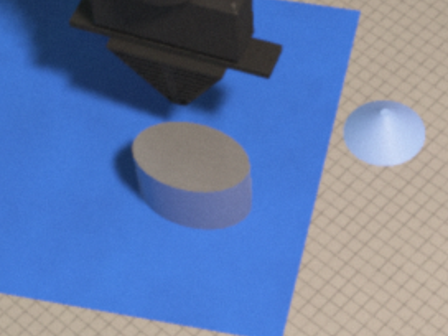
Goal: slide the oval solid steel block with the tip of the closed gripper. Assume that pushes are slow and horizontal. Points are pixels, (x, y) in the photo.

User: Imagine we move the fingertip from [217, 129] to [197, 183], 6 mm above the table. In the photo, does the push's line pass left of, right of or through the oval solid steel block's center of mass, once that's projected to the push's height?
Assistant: Through it

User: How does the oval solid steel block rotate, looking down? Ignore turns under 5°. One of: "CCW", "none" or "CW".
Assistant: none
